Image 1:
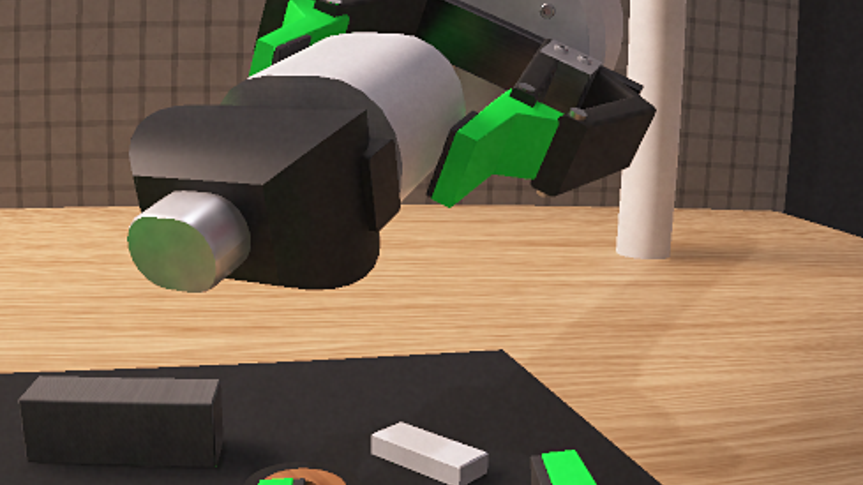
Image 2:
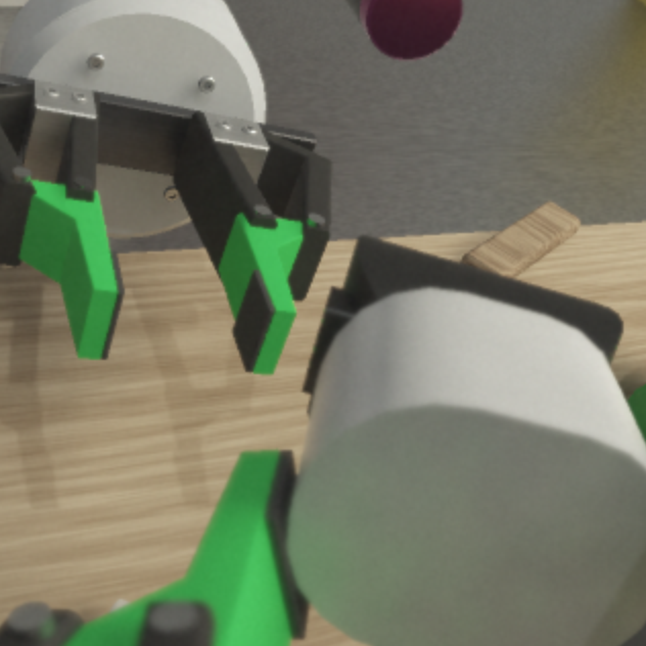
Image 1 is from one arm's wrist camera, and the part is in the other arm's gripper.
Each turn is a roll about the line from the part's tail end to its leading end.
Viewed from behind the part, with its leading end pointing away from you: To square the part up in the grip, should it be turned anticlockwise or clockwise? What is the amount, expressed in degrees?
anticlockwise, 23.0°
